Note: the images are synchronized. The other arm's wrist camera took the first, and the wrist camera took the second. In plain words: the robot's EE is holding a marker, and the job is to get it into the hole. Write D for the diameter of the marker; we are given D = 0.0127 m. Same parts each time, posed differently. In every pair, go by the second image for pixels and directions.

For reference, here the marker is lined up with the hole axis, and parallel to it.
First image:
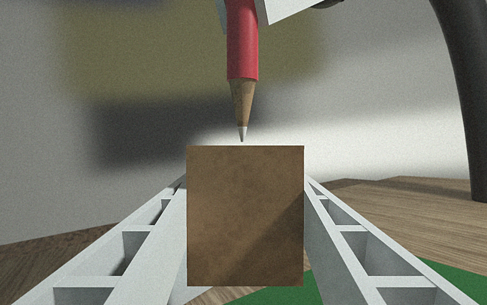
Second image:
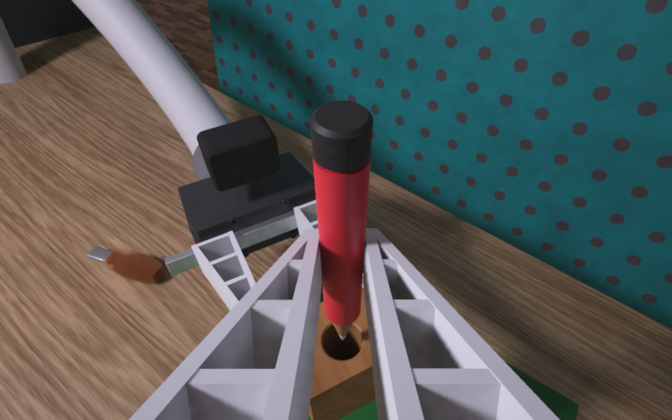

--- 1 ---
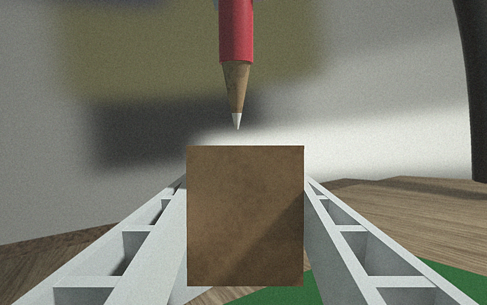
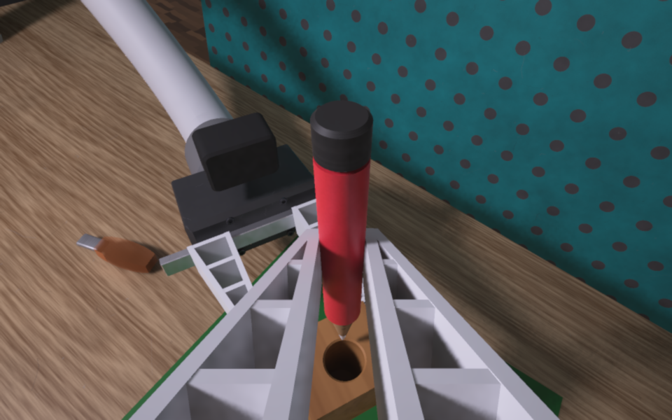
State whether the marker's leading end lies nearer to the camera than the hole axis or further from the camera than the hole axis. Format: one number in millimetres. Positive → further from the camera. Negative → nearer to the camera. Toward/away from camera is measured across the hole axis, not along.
6

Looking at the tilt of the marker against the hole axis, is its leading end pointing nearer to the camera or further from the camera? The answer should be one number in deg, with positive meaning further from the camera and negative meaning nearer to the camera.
-4

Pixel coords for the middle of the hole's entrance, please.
(344, 359)

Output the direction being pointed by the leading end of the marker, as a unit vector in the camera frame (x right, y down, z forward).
[0.01, 0.66, 0.75]

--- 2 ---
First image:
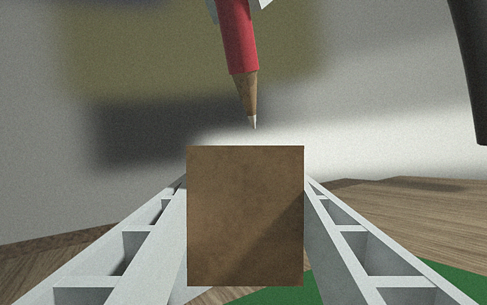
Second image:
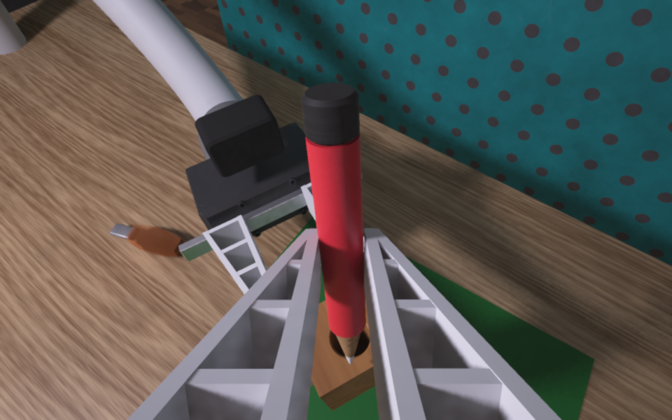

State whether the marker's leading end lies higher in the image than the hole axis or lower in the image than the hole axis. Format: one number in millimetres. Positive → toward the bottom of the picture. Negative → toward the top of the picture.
11

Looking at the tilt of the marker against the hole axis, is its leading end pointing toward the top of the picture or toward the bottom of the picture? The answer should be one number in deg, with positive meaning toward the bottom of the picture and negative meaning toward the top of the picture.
20

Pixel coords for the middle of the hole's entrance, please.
(350, 336)

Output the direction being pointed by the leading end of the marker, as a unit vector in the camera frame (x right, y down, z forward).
[0.06, 0.79, 0.61]

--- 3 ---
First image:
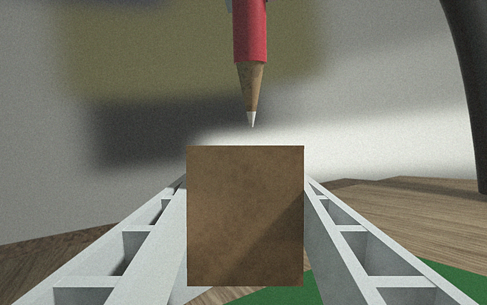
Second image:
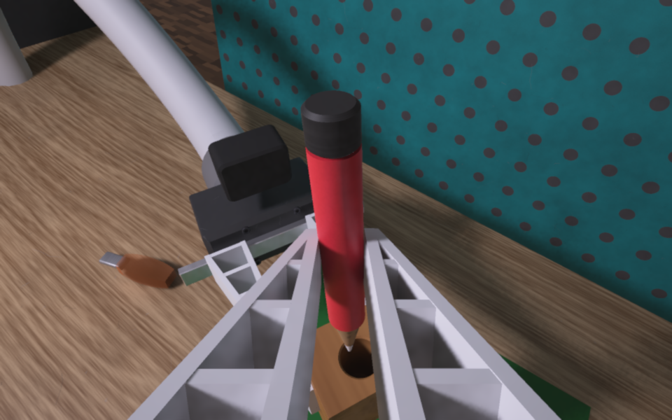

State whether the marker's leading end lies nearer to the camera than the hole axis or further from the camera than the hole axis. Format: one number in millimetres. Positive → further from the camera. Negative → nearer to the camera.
0

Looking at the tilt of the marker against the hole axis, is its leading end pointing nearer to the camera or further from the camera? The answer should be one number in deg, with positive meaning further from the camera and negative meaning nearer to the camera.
-7

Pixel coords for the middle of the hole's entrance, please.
(360, 357)

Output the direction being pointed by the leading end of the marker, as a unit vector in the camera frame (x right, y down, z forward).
[0.06, 0.73, 0.68]

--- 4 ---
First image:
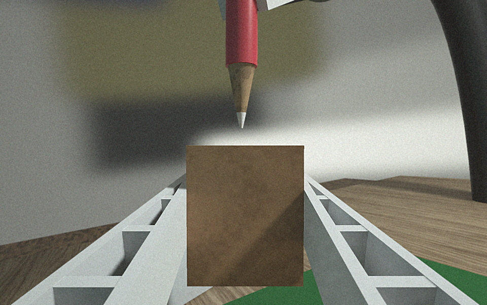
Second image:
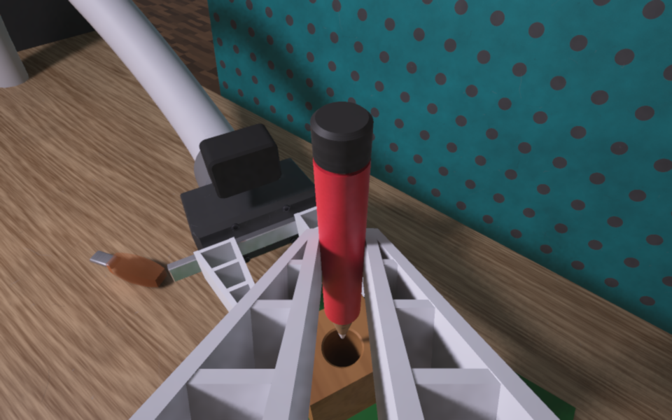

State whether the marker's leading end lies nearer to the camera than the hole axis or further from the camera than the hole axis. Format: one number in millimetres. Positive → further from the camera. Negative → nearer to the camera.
1

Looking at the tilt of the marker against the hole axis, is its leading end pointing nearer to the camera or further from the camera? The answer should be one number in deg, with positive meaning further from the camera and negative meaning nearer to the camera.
1

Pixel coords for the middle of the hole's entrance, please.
(342, 346)

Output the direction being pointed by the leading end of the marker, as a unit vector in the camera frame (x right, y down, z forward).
[0.01, 0.66, 0.75]

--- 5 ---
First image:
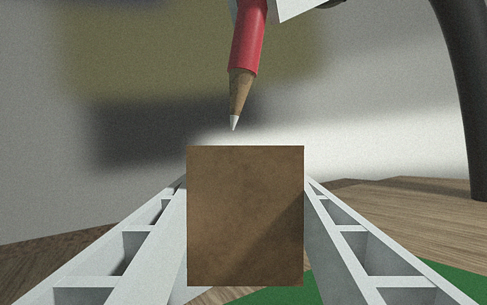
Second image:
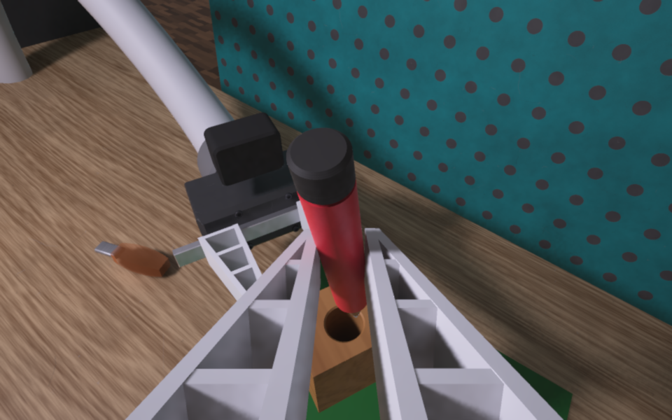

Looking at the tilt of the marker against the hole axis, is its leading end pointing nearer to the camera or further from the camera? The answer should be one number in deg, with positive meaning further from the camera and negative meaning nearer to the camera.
10

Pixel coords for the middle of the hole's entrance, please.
(344, 322)

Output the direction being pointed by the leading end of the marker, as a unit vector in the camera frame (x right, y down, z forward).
[0.11, 0.52, 0.85]
